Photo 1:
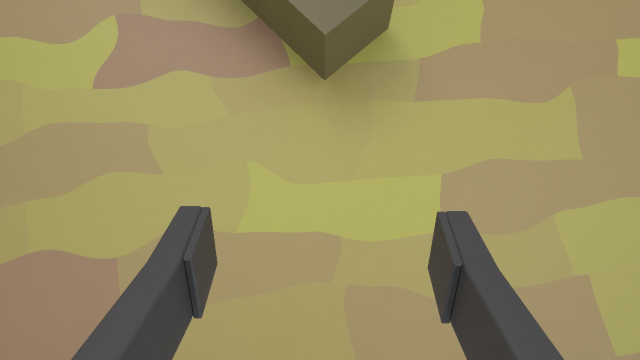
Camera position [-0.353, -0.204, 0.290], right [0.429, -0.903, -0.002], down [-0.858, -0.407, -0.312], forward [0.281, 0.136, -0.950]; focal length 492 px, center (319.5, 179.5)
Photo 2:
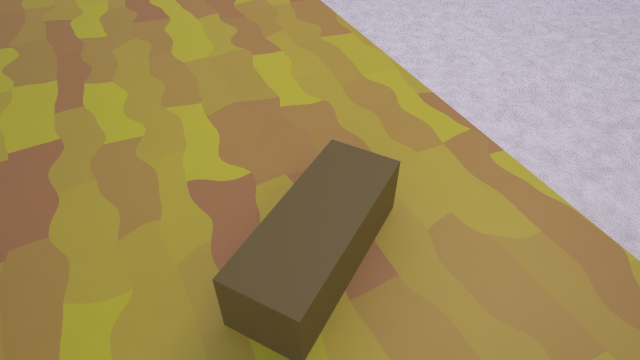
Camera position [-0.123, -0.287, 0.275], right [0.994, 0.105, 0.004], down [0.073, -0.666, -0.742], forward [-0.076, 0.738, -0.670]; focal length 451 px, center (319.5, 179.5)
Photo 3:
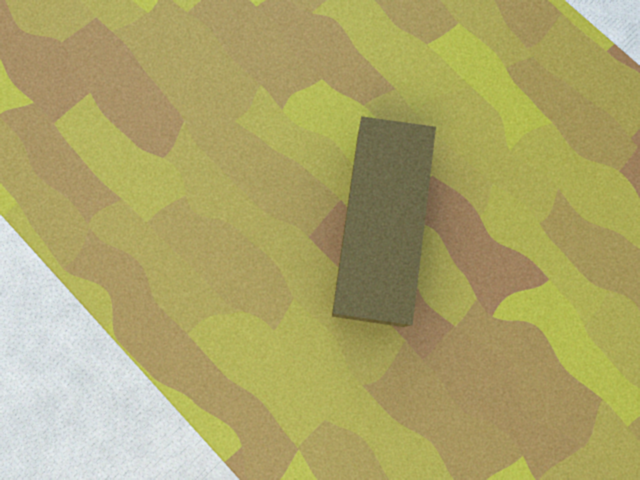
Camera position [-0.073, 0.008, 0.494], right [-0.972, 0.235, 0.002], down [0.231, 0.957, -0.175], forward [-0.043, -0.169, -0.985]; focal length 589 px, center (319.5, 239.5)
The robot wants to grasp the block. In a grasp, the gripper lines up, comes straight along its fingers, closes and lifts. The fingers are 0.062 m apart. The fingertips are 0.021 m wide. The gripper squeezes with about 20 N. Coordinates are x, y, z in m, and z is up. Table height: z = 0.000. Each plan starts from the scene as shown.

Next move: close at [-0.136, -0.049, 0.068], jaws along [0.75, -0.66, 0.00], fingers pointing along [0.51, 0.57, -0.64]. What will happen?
The fingers miss it, and close on air.

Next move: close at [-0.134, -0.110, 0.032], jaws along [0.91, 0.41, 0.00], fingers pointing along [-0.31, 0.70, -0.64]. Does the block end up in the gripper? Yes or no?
No

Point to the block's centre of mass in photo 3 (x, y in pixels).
[382, 224]
